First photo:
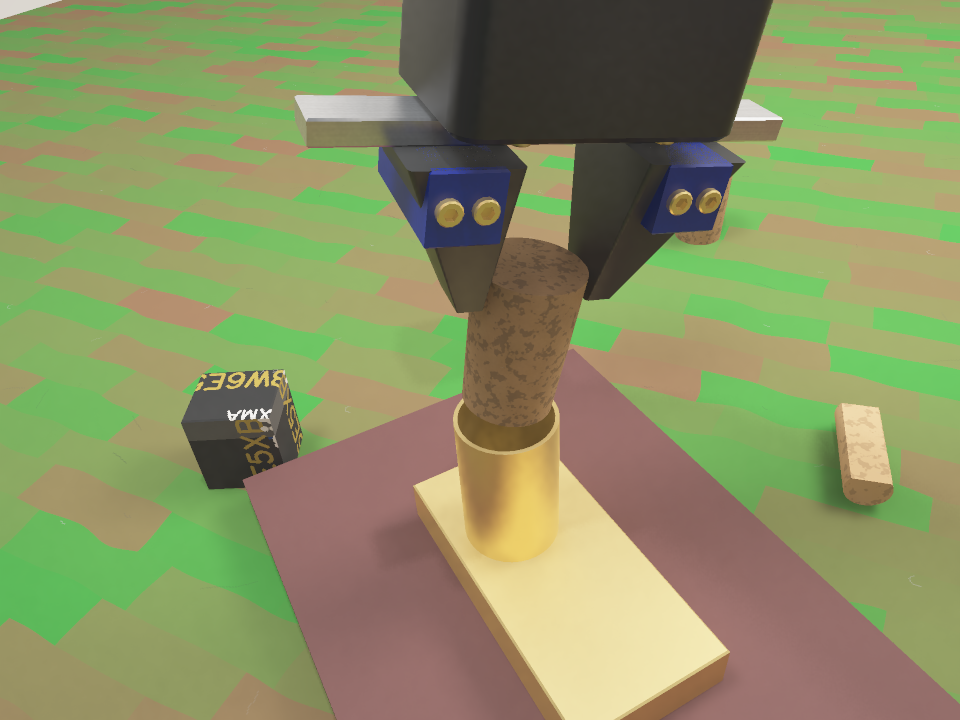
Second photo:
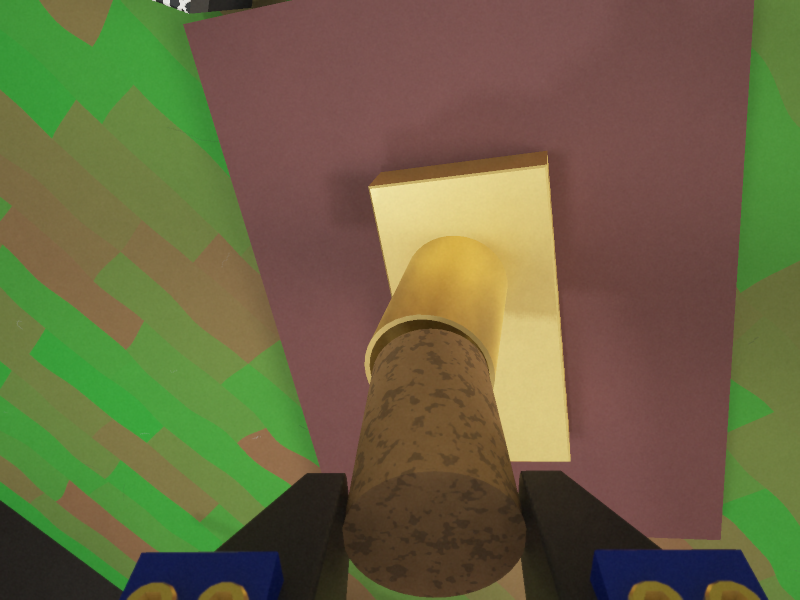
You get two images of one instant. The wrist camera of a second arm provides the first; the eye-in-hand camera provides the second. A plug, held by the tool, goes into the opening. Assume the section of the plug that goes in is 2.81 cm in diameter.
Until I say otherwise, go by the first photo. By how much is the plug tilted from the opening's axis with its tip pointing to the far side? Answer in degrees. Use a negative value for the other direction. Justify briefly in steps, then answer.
Tip at [506, 396]
30 mm back along its center line: [523, 310]
If it were straight, that would be at [502, 312]
The difference has a component of 2.5 px to the far side
At about 2.16 px/mm, that's 2.5 / 2.16 = 1.2 mm
Its rear end leans asin(1.2 / 30) = 2° that way, so its tip points to the near side
Answer: -2
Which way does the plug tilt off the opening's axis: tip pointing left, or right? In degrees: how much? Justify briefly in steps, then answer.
Tip at [506, 396]
30 mm back along its center line: [523, 310]
If it were straight, that would be at [502, 312]
The difference has a component of 20.5 px right
At about 3.77 px/mm, that's 20.5 / 3.77 = 5.4 mm
Its rear end leans asin(5.4 / 30) = 10° that way, so its tip points left
Answer: Left, 10°
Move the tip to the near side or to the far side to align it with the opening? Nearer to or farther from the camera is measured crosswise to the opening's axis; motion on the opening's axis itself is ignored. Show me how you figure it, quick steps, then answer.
The first photo: tip at [506, 396], opening at [506, 416]
The second photo: tip at [430, 378], opening at [428, 372]
Let g be the gap along the axis, d the offset away from the first photo's camera, and s the offset to the right in the first photo
s ≈ 0.5 mm
In the first photo it looks 5.6 mm out along the axis: 0.73 g + 0.68 d = 5.6
In the second photo it looks 1.1 mm out along the axis: 0.58 g - 0.81 d + 0.06 s = 1.1
Solving: g = 5.3 mm, d = 2.5 mm
Answer: Near side
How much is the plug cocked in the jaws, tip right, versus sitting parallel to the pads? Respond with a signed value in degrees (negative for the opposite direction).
0
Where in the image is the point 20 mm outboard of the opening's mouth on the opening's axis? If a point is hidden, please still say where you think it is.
[503, 362]
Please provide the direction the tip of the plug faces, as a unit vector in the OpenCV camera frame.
[-0.12, 0.80, 0.59]
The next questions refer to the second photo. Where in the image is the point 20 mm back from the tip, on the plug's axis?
[431, 438]
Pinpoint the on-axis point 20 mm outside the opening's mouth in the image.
[411, 427]
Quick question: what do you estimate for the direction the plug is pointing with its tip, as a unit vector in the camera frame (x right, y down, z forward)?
[0.03, -0.48, 0.88]
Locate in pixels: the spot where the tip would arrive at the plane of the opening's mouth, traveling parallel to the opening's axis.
[433, 365]
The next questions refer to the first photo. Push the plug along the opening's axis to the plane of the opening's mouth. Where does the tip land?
[507, 410]
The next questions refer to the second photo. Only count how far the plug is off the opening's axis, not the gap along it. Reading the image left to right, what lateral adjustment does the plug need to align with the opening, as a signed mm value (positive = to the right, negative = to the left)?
-0.7 mm
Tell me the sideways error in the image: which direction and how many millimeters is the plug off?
Right, 0.7 mm
